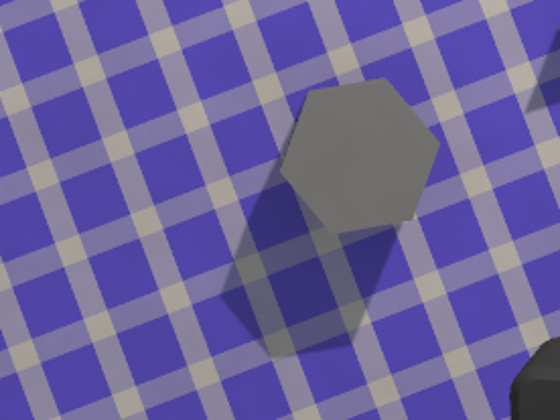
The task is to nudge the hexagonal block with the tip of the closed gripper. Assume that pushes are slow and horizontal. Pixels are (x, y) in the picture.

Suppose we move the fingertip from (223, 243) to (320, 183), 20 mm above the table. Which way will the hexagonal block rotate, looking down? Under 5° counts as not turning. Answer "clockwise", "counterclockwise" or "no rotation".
no rotation
